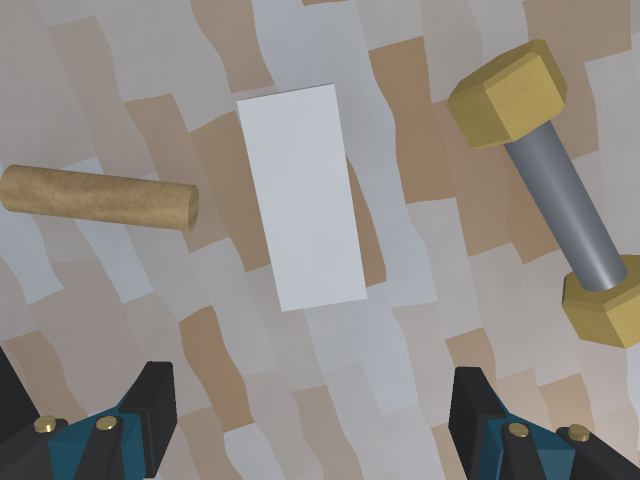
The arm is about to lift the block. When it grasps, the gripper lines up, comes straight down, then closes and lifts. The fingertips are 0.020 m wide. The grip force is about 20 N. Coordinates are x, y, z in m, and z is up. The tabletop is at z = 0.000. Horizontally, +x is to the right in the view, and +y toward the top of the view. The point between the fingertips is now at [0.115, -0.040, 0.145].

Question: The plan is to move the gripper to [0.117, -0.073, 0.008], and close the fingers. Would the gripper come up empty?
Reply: Yes.

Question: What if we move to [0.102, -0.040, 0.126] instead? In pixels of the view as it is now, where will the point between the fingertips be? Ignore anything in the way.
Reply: [276, 362]

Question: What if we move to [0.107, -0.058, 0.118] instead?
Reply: [292, 392]

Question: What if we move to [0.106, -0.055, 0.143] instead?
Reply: [287, 430]

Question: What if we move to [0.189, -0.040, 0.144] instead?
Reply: [549, 393]
